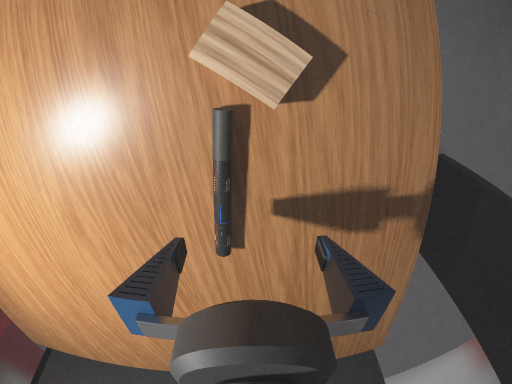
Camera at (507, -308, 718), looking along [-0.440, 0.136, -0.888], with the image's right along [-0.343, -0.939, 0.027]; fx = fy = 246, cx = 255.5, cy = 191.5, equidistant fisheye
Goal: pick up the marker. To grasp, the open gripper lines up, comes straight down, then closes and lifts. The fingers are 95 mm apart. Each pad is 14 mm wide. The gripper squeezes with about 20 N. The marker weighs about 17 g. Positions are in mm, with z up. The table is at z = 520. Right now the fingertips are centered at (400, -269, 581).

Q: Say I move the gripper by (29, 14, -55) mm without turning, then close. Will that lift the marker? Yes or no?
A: Yes

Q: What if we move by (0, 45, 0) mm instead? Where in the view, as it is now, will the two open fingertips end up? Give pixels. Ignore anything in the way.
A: (140, 257) and (258, 260)

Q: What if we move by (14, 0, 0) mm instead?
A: (176, 230) and (311, 228)
